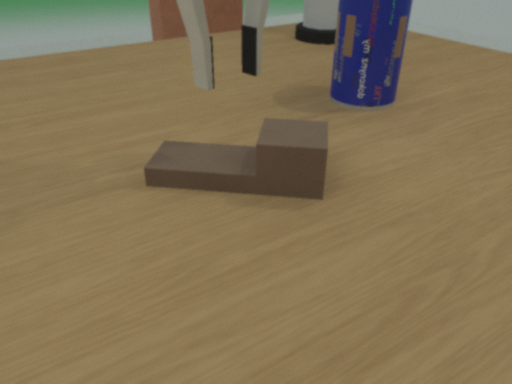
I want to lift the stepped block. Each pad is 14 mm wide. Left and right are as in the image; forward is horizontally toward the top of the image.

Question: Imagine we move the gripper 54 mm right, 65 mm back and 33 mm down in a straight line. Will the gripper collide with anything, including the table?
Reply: Yes.
